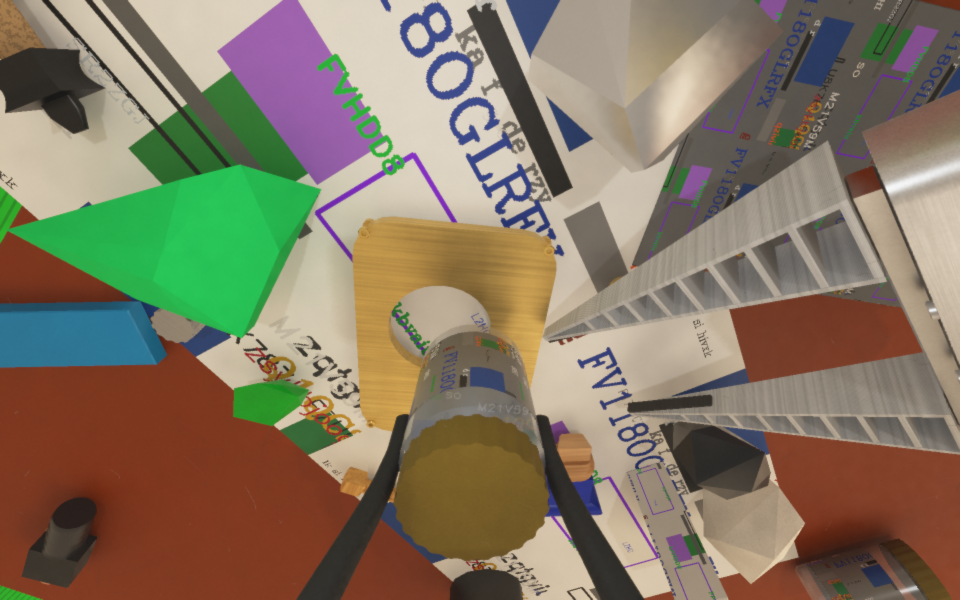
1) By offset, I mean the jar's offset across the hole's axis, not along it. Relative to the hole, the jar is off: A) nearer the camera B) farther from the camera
B
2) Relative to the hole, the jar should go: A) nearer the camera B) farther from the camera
A
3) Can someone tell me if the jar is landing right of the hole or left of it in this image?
It's landing right of it.
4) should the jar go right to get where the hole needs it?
no
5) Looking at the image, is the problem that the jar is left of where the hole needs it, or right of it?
It's right of it.
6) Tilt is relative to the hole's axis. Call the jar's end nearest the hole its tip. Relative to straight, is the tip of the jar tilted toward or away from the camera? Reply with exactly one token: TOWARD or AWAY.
AWAY
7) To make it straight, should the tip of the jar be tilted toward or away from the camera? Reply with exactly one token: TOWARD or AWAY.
TOWARD
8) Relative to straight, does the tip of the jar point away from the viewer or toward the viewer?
away
